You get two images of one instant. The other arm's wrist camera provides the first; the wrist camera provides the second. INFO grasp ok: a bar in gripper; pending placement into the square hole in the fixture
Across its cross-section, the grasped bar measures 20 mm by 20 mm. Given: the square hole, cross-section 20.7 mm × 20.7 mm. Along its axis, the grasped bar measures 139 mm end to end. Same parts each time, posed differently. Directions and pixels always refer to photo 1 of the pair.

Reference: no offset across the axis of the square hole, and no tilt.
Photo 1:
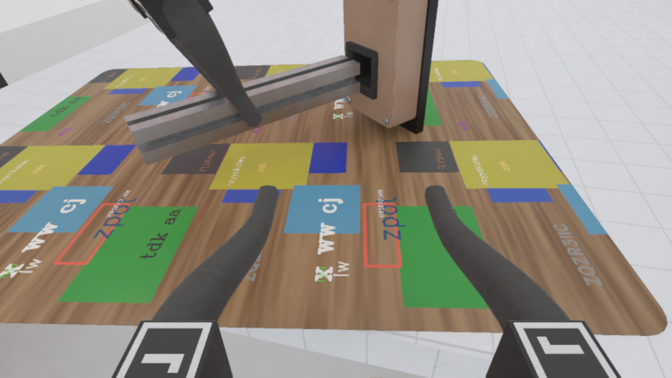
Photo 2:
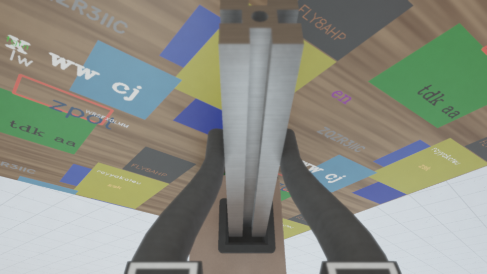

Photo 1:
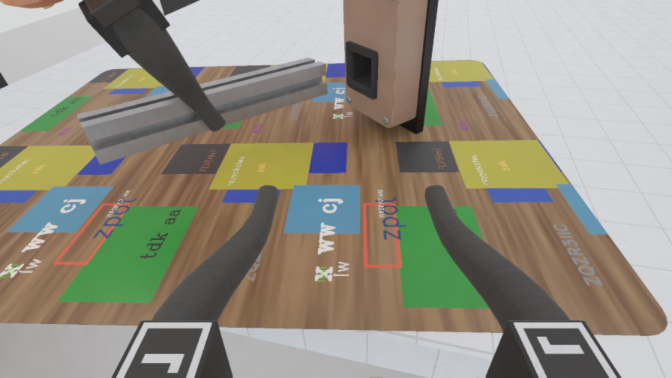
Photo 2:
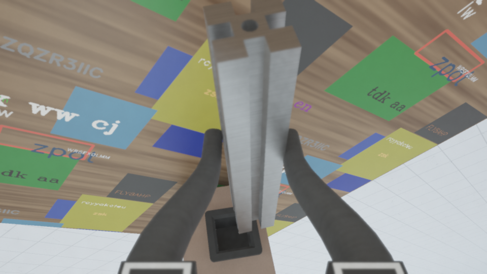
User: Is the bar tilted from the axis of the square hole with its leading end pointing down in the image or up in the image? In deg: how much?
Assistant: Down, 1°
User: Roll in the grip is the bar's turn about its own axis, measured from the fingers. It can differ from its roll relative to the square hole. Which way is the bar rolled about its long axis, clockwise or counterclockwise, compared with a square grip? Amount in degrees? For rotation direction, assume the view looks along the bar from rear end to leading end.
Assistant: Counterclockwise, 12°
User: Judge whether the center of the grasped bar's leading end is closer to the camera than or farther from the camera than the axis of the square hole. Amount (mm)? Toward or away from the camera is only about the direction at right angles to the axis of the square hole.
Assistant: Farther, 10.3 mm
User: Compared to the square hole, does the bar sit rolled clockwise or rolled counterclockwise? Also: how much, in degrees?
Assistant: Counterclockwise, 3°
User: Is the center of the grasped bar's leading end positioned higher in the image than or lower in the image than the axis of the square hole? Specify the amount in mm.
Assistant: Higher, 5.1 mm

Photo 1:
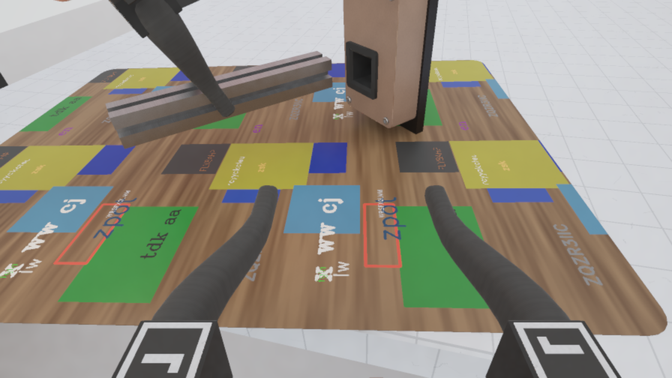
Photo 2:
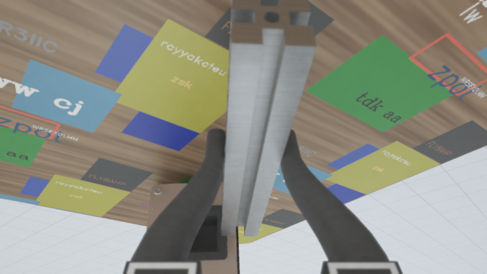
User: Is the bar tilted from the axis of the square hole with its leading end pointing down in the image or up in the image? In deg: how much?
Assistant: Down, 1°
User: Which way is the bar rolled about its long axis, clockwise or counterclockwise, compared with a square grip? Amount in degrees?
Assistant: 0°
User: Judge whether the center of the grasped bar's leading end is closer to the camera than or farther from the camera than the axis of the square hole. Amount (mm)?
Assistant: Farther, 22.3 mm
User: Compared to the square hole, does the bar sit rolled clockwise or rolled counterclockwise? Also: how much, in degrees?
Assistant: Clockwise, 2°
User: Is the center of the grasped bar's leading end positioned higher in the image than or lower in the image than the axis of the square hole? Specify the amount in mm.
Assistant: Higher, 8.1 mm

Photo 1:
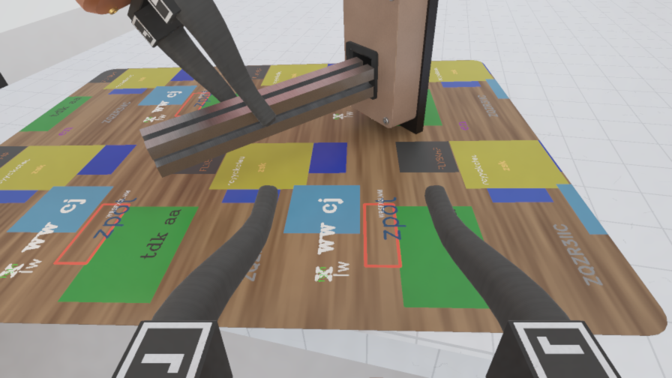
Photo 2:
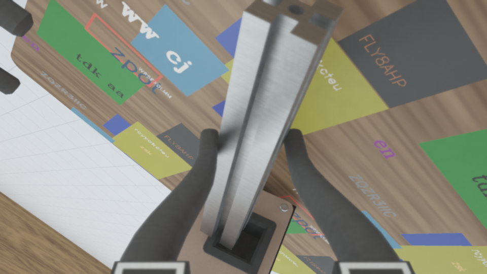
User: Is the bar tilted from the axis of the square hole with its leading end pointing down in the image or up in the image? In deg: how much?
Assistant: Up, 2°
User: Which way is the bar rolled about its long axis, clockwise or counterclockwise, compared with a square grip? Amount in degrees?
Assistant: Clockwise, 30°
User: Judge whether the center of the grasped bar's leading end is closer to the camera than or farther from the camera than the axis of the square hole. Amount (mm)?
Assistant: Closer, 9.1 mm
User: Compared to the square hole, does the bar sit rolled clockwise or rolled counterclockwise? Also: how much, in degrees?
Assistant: Clockwise, 5°
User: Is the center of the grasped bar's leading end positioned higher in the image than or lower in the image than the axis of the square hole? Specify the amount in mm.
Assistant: Lower, 4.7 mm

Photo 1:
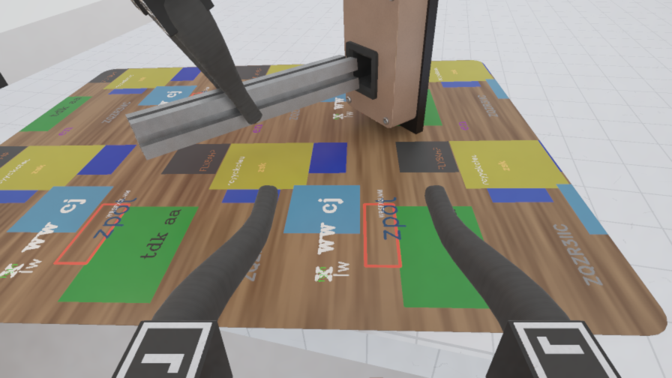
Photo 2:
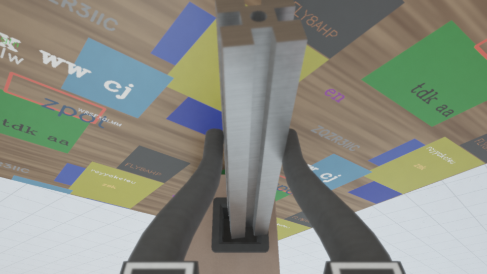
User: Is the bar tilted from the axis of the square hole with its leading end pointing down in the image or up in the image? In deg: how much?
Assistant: 0°
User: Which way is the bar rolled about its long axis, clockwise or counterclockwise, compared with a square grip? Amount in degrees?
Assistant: Counterclockwise, 8°
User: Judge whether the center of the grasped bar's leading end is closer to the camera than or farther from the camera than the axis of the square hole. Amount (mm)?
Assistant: Farther, 3.3 mm
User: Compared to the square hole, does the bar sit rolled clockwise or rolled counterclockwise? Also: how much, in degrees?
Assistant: Counterclockwise, 8°
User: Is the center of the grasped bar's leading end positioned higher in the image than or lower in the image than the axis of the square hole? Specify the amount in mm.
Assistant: Higher, 1.7 mm

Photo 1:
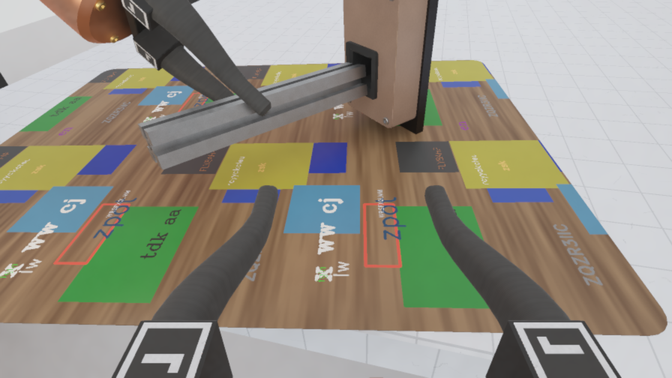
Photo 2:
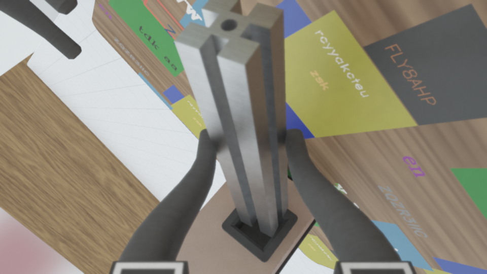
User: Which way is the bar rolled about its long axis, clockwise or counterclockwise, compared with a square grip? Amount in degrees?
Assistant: Clockwise, 30°
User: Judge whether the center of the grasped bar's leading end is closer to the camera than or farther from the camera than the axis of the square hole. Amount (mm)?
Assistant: Farther, 2.0 mm
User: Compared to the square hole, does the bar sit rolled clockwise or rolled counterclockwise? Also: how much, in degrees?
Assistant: Counterclockwise, 9°
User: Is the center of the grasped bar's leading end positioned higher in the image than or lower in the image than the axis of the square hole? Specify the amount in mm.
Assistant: Lower, 4.2 mm
